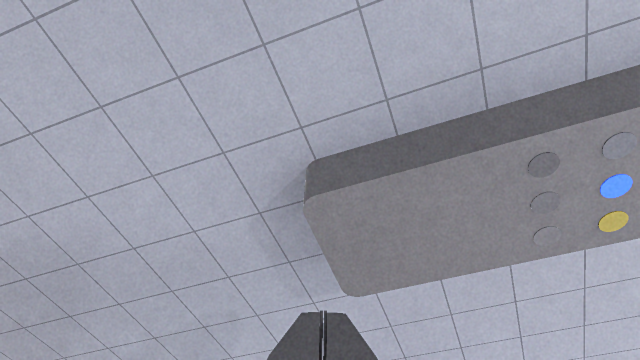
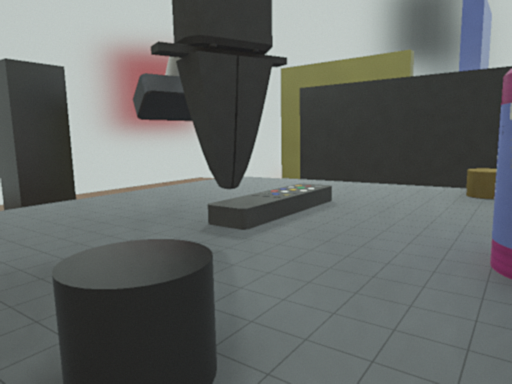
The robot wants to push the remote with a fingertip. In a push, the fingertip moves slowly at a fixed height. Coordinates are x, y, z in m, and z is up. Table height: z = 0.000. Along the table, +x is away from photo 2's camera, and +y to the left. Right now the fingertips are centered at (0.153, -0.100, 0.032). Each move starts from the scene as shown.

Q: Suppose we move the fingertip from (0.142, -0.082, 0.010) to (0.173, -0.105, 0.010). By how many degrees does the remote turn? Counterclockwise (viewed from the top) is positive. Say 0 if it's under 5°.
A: 0

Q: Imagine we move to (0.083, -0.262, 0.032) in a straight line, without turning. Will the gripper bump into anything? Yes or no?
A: Yes

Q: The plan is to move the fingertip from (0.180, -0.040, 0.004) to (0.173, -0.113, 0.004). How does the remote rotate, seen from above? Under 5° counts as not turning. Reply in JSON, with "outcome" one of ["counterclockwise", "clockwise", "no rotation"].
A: {"outcome": "counterclockwise"}

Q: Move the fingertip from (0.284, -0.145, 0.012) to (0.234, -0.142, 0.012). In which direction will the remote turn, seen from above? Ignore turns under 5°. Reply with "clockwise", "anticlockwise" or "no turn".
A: clockwise

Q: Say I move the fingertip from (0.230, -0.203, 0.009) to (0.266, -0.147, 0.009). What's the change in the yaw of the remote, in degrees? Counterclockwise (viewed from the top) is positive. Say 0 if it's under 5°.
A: 31
